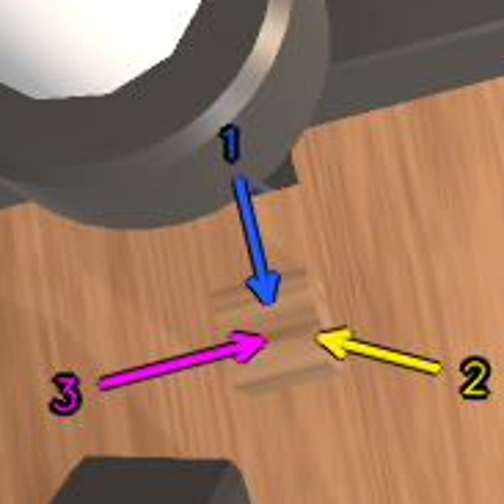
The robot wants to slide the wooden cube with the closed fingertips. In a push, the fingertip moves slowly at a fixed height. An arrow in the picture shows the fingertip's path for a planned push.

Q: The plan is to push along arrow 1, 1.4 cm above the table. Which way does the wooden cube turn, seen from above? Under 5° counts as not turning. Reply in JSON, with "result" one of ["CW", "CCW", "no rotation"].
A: {"result": "no rotation"}

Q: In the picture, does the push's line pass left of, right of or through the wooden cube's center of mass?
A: Through it

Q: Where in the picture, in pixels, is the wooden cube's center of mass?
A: (278, 333)

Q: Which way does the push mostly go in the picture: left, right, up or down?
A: down

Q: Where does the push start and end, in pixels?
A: From (238, 181) to (267, 299)
